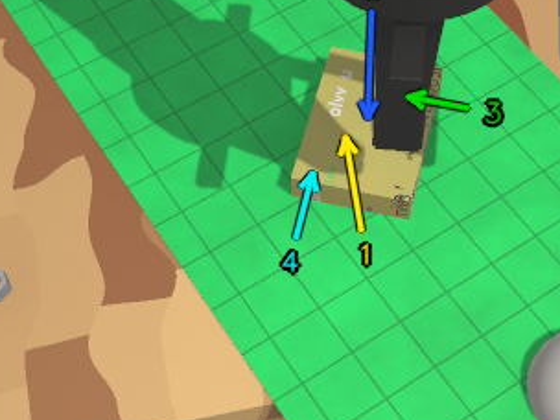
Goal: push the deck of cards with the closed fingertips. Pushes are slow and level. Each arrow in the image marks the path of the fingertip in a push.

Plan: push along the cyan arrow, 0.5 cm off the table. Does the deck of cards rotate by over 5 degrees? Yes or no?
Yes
